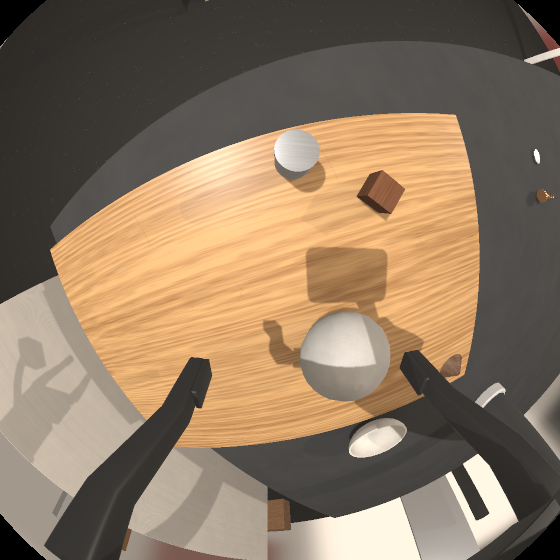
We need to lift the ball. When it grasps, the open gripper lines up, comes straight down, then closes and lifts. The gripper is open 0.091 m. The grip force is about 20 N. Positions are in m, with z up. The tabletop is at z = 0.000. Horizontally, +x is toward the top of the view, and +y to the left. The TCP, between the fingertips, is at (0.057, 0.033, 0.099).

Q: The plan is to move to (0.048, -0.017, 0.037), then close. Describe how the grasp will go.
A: A finger catches its edge, and pushes it aside.

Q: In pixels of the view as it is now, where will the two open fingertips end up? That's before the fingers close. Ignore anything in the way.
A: (306, 321) and (415, 316)

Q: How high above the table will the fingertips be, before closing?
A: 0.037 m

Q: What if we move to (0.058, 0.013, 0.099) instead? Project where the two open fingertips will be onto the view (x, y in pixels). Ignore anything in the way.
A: (255, 367) and (432, 353)

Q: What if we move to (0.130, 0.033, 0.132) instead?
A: (140, 189) and (492, 212)

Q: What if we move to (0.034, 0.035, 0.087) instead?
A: (220, 385) and (380, 379)

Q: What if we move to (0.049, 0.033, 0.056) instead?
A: (228, 333) and (369, 331)
